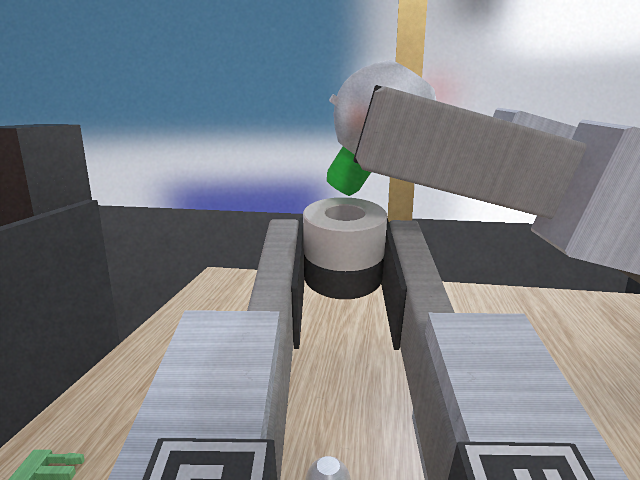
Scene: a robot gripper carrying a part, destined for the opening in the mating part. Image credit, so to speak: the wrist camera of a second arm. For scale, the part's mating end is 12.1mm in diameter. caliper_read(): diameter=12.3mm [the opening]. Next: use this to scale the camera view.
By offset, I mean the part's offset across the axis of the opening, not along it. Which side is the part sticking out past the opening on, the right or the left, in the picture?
left
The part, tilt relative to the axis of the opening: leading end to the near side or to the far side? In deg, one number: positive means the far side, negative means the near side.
-9
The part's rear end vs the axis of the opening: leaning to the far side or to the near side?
far side
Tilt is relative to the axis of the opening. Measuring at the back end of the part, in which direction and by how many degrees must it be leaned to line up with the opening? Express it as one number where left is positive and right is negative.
+31°
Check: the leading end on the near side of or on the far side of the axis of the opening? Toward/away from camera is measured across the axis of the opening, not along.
far side
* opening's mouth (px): [345, 212]
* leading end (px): [338, 187]
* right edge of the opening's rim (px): [365, 212]
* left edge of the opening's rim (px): [324, 211]
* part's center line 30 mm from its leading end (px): [392, 105]
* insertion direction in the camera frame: [0.00, 0.89, 0.45]
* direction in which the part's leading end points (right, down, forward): [-0.53, 0.80, 0.29]
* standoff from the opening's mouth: 4.0 mm
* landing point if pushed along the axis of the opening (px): [338, 199]
